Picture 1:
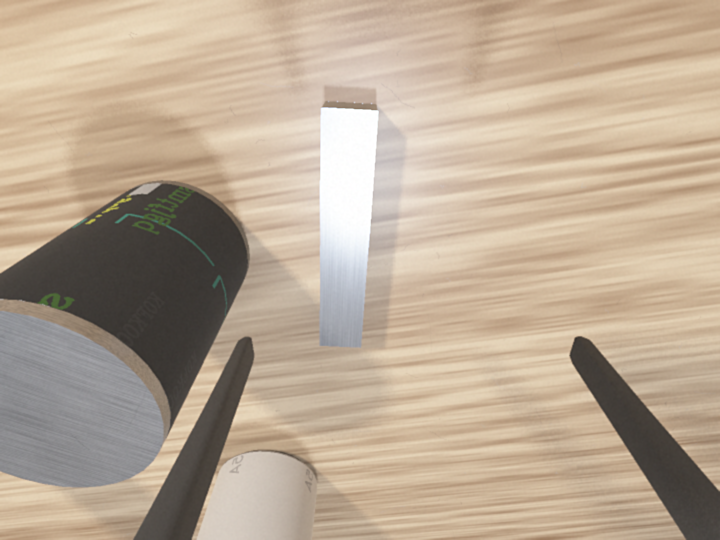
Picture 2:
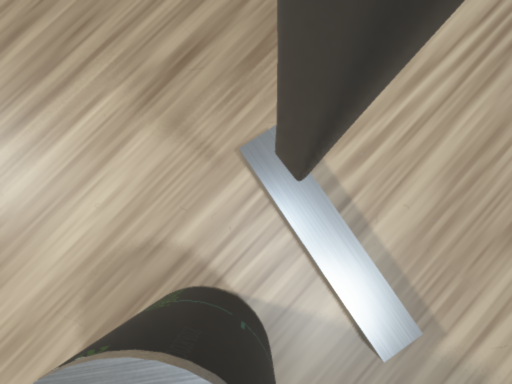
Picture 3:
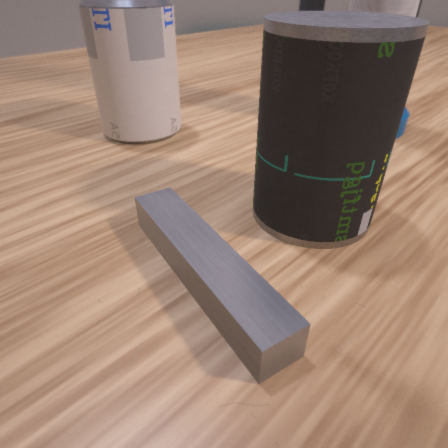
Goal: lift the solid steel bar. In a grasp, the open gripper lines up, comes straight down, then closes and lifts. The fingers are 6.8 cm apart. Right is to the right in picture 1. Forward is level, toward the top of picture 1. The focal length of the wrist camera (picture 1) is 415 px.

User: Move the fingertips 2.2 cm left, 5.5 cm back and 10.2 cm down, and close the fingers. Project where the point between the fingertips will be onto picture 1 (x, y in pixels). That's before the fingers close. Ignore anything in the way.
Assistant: (340, 299)

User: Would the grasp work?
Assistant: No

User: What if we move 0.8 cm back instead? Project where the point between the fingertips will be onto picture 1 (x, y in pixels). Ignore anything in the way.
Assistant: (409, 372)

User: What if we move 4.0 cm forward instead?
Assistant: (426, 159)
